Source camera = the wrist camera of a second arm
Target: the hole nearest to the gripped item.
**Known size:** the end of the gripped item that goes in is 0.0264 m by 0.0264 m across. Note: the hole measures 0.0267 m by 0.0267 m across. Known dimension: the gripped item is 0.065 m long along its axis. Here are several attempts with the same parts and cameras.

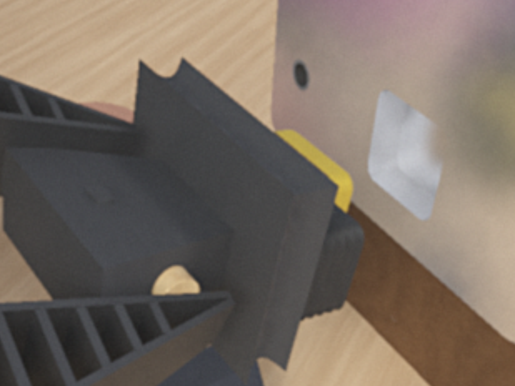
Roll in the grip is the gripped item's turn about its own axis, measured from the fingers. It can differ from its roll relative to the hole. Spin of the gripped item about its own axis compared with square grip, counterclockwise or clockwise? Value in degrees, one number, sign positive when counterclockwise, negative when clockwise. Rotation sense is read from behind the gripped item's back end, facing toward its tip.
15
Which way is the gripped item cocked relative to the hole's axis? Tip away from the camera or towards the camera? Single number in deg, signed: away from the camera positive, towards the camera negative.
8
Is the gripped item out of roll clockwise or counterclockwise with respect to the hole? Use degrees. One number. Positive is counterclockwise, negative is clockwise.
0
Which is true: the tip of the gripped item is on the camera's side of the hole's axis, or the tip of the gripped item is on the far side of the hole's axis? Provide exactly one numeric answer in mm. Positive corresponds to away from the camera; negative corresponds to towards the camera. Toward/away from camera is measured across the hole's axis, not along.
2
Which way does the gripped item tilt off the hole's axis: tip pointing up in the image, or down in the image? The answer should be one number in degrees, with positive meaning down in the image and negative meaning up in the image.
6
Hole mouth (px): (404, 156)
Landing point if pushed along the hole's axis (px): (403, 169)
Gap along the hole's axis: 29 mm

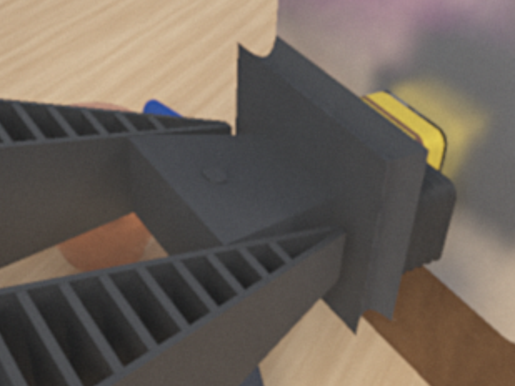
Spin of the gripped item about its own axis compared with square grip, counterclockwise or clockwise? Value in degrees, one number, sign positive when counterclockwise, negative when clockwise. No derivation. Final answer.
0
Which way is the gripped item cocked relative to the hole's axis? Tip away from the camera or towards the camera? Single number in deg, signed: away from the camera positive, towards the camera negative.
0
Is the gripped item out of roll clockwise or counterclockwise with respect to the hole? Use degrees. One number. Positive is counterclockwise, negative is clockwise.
0
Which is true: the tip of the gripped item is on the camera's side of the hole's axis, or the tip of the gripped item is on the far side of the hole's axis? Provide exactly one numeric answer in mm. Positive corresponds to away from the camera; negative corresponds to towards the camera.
0
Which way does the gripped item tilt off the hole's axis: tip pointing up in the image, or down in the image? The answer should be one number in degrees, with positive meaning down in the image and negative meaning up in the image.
0
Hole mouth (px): (404, 156)
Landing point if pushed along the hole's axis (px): (404, 156)
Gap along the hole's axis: 0 mm

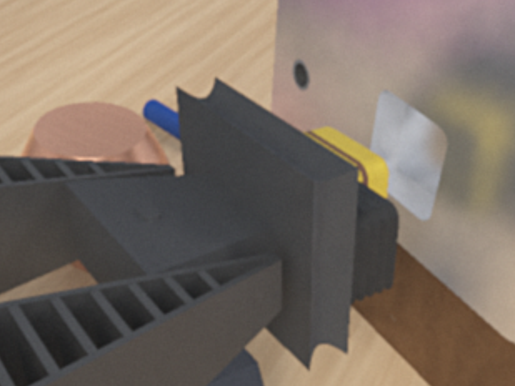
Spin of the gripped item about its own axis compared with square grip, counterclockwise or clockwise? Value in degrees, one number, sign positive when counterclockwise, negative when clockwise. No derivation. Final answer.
0
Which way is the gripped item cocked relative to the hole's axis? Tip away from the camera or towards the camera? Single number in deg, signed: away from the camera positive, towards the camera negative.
0
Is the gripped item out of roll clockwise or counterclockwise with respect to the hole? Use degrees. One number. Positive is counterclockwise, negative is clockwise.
7
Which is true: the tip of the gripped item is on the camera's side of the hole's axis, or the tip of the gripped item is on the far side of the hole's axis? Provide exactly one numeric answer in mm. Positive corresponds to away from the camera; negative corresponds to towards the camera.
3
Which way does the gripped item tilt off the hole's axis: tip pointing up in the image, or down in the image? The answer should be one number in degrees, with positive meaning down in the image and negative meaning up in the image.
0
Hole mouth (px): (404, 156)
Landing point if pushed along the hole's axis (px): (401, 174)
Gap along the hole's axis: 15 mm

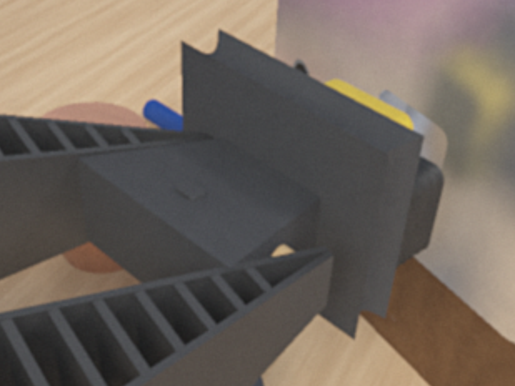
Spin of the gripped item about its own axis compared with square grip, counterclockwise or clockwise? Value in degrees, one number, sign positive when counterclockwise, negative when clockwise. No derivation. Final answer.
0
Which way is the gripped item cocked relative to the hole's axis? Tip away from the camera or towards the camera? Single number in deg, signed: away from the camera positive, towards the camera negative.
10
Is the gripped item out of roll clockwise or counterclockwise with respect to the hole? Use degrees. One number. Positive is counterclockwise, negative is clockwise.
0
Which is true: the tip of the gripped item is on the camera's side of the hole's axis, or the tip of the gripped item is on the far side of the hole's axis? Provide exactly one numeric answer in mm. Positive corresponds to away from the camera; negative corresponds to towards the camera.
-4
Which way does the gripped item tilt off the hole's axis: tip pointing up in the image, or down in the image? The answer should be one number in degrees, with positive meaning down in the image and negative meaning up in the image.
-8
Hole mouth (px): (404, 156)
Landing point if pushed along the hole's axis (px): (407, 132)
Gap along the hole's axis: 13 mm

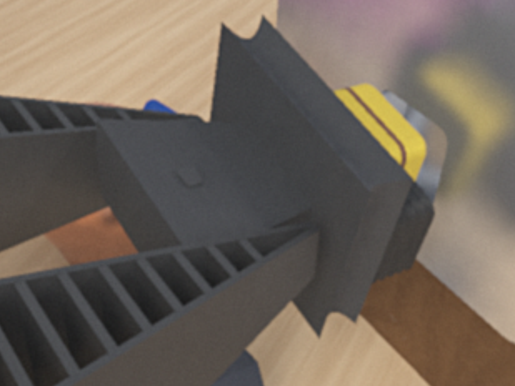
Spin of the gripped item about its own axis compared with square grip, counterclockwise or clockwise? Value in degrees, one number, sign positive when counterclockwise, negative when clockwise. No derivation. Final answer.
-11
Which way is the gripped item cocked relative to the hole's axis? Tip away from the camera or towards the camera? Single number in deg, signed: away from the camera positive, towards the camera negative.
1
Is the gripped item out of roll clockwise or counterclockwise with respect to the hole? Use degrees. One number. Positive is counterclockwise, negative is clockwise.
-11
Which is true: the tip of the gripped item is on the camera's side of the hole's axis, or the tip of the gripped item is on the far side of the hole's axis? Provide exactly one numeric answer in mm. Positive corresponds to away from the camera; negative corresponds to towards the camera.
-2
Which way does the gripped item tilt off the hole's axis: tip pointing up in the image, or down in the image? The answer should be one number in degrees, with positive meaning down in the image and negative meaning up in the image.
0
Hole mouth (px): (404, 156)
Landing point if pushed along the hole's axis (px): (406, 145)
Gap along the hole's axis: 7 mm

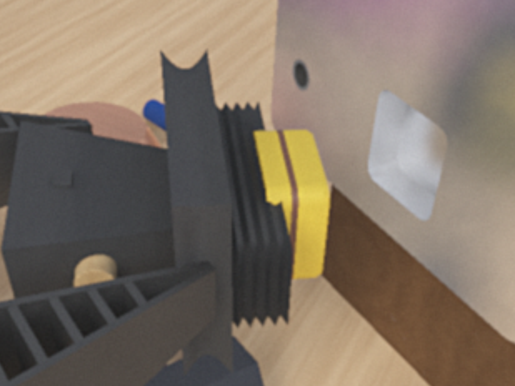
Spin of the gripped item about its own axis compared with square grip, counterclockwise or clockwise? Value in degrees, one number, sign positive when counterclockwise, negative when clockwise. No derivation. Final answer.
-2
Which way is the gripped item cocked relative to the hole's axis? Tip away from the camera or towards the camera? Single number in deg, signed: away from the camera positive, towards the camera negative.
-20
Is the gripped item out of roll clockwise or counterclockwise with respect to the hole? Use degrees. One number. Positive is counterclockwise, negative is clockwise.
-2
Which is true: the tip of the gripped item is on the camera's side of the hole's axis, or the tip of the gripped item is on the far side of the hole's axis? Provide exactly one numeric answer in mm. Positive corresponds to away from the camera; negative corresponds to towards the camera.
-5
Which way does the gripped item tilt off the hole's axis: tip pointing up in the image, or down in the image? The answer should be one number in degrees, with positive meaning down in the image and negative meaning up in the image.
14
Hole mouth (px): (404, 156)
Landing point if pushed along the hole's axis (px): (421, 170)
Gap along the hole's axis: 32 mm

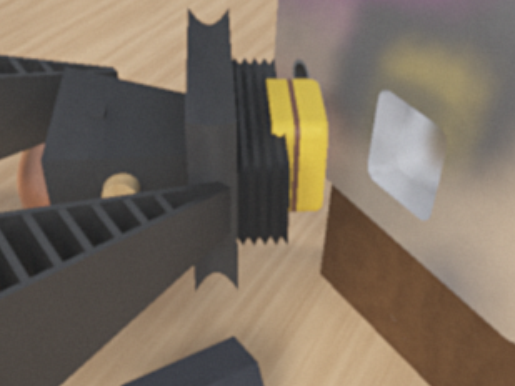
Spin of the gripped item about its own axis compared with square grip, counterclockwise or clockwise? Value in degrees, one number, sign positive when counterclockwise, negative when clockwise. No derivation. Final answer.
1
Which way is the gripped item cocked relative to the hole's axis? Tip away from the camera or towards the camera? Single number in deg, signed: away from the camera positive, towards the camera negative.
-24
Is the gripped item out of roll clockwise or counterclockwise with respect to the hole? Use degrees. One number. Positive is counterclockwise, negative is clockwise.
0
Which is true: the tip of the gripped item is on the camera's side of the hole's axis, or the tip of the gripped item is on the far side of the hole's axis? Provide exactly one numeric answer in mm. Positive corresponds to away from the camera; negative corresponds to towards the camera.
14
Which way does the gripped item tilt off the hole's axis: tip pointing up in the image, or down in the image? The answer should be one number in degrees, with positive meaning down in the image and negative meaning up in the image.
15
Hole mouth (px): (404, 156)
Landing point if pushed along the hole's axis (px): (365, 132)
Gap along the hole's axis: 15 mm

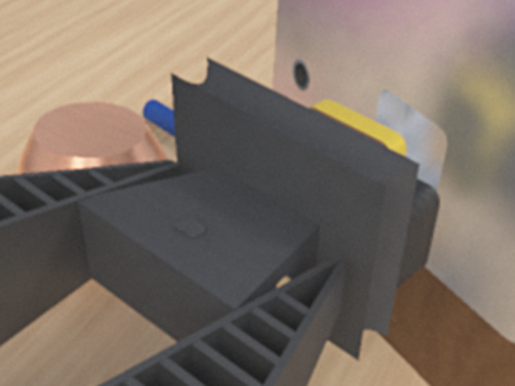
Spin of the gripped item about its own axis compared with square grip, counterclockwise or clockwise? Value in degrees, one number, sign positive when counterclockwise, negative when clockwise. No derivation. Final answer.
0
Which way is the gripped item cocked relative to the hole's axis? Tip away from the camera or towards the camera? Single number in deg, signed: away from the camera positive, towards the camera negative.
11
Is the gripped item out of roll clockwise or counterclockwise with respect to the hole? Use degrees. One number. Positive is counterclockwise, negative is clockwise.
0
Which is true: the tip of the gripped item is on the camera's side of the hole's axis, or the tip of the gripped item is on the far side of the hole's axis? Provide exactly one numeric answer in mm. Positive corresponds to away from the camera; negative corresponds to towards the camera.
-2
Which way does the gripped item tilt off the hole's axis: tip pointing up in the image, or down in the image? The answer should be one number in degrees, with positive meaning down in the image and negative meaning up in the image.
-11
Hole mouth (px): (404, 156)
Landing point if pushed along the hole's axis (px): (407, 147)
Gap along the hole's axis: 15 mm
